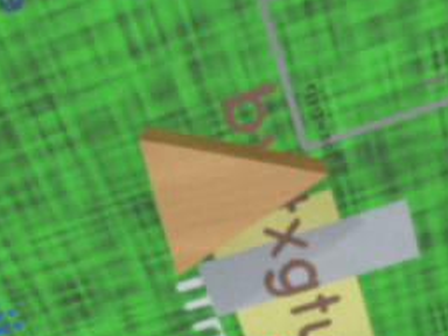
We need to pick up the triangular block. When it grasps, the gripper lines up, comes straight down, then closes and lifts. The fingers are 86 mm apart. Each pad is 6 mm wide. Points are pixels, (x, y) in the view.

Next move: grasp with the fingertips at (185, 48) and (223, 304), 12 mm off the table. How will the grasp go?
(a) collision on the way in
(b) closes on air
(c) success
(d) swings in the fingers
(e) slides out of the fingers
c
